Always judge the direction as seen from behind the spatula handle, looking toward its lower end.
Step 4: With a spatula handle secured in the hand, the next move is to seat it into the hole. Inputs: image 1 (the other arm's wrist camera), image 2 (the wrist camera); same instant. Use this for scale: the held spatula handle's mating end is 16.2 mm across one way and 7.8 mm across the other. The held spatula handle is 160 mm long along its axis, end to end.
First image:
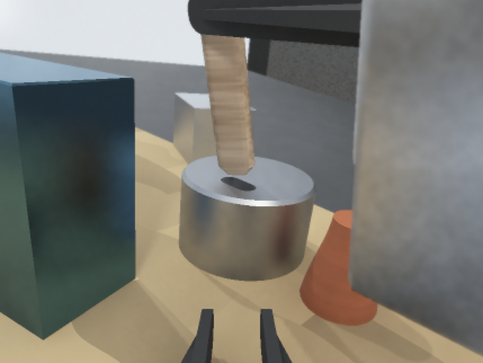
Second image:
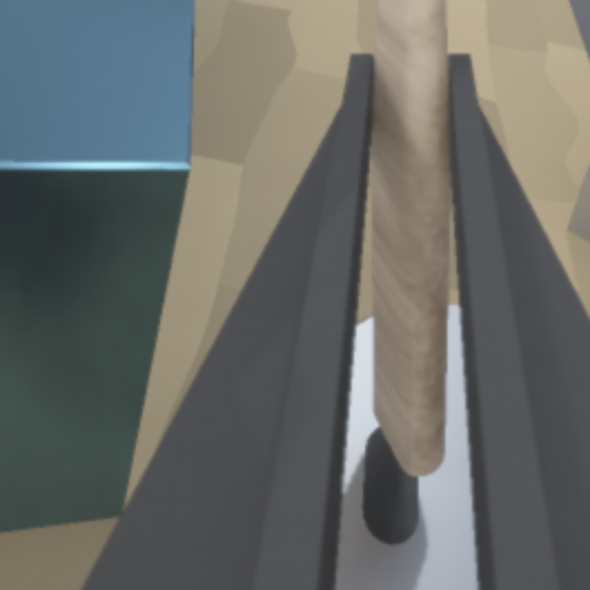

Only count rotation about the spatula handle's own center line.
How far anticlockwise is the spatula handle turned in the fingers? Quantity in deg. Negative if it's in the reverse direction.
30

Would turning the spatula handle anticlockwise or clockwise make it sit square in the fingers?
clockwise

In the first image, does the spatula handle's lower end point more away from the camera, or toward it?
away
